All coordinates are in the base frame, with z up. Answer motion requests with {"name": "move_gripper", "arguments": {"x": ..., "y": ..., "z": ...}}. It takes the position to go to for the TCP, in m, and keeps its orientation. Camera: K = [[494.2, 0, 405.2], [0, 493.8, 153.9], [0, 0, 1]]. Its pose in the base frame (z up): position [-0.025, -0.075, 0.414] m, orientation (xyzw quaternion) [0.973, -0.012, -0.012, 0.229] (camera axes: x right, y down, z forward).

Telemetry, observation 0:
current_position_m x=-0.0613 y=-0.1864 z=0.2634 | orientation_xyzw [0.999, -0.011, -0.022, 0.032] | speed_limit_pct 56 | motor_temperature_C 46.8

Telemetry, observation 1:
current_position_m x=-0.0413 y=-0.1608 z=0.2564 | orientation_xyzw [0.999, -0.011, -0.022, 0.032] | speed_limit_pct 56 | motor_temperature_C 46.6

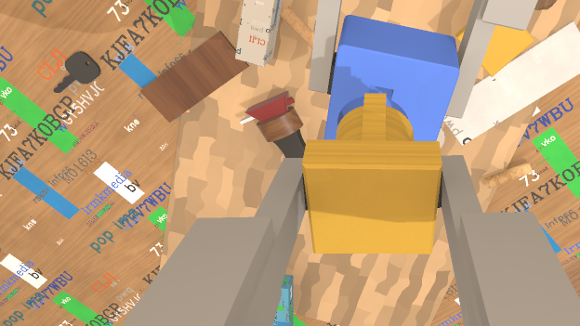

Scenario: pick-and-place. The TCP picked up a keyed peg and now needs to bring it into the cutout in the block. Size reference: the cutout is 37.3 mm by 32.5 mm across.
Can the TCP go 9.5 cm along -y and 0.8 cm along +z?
{"name": "move_gripper", "arguments": {"x": -0.0413, "y": -0.2558, "z": 0.2644}}
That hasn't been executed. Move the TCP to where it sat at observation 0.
{"name": "move_gripper", "arguments": {"x": -0.0613, "y": -0.1864, "z": 0.2634}}
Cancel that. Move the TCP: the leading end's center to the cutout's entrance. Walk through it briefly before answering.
Now at x=-0.0413 y=-0.1608 z=0.2564
Move by x=-0.0036 y=-0.0089 z=-0.0301
x: -0.0413 - 0.0036 = -0.0449
y: -0.1608 - 0.0089 = -0.1697
z: 0.2564 - 0.0301 = 0.2263
Final answer: {"name": "move_gripper", "arguments": {"x": -0.0449, "y": -0.1697, "z": 0.2263}}
